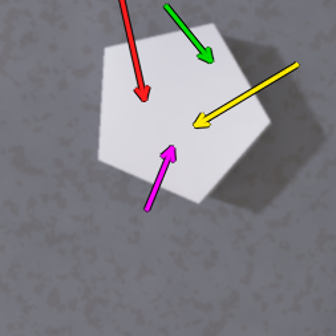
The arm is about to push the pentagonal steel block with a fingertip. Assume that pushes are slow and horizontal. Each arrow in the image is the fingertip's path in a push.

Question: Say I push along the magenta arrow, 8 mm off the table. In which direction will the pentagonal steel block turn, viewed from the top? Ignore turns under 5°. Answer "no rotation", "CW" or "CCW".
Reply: no rotation
